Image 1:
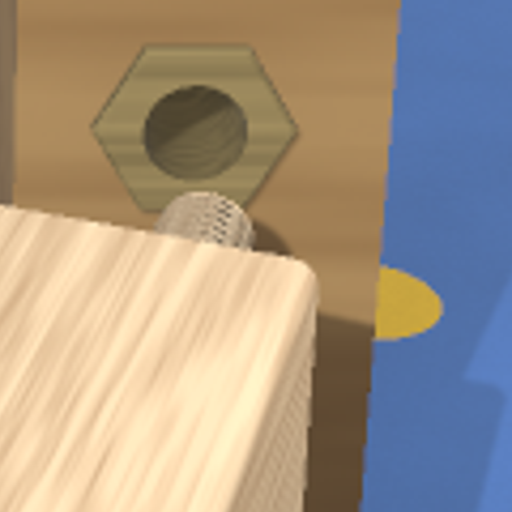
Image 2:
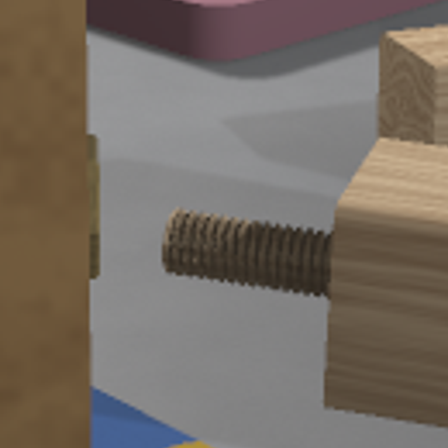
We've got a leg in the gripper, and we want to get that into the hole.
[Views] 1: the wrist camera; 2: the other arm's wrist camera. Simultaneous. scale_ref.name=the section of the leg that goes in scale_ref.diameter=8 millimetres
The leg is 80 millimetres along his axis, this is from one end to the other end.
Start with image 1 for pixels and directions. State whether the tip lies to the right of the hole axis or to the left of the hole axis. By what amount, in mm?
left, 1 mm
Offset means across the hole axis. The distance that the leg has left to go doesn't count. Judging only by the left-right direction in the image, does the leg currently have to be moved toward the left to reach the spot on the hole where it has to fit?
No
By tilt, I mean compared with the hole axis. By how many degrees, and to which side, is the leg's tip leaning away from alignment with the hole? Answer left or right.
20 degrees, right
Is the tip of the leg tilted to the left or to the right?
The tip is tilted to the right.
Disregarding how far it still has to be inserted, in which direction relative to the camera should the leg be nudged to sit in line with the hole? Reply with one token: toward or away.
toward
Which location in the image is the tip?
[207, 234]
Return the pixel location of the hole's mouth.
[195, 133]
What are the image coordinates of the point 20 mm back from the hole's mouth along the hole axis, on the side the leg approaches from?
[229, 255]
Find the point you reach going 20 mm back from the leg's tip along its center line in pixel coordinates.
[141, 369]
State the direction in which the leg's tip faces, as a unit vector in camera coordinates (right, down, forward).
[0.35, -0.33, 0.87]
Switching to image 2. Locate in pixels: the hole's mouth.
[98, 205]
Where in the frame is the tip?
[171, 240]
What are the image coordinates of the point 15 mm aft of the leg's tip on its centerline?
[295, 259]
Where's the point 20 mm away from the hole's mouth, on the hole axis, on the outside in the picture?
[269, 202]
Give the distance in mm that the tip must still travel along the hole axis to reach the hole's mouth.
9 mm
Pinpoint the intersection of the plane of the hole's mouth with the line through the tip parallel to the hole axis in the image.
[99, 242]
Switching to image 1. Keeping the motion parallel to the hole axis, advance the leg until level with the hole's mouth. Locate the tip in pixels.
[193, 184]
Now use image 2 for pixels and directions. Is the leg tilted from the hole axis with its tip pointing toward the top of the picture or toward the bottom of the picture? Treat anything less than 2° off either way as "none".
up
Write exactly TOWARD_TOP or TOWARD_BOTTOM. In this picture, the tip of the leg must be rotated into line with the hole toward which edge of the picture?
TOWARD_BOTTOM
